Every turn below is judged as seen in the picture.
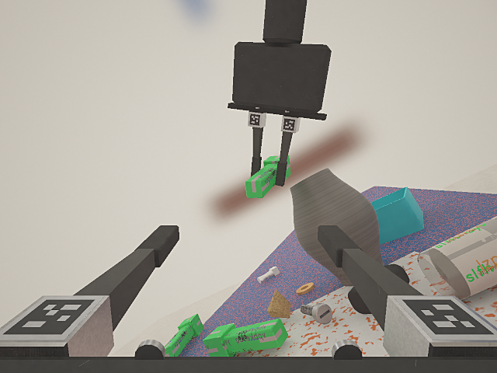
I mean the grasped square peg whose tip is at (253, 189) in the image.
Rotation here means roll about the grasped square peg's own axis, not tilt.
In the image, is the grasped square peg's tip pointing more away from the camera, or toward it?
Toward
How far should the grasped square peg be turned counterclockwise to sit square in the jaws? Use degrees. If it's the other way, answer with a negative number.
-13
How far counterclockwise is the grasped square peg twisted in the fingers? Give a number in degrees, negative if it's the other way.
+13
